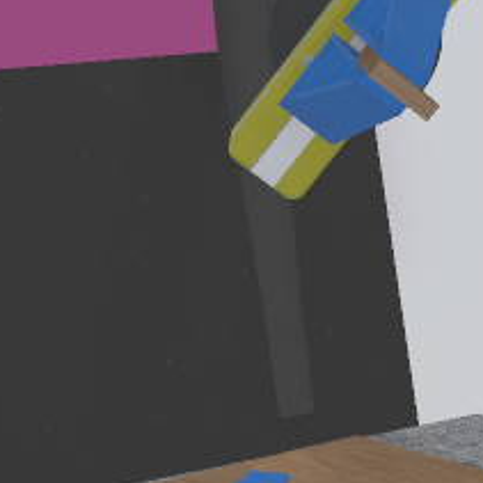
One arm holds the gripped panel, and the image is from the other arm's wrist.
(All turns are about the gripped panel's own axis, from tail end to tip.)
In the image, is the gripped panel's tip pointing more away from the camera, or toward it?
Toward
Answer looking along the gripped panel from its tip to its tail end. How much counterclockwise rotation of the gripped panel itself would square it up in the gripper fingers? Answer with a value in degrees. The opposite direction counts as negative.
0
